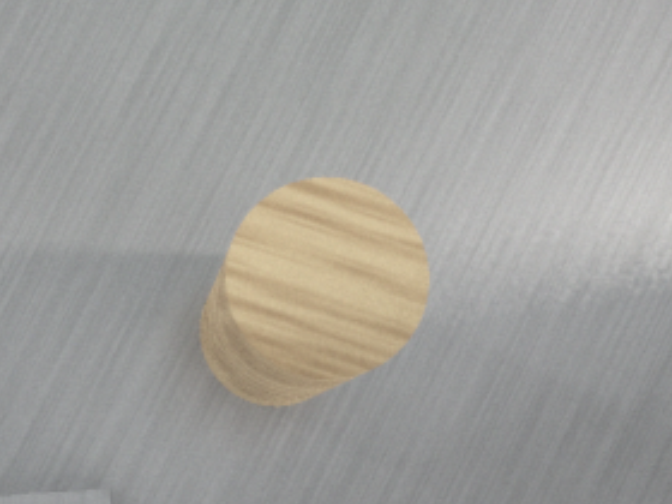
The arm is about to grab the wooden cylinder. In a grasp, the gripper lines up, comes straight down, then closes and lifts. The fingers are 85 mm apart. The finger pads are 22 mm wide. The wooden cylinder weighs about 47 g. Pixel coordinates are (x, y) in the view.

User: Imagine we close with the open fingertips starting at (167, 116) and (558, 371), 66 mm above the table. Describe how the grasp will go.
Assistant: It's held firmly, and lifts cleanly.
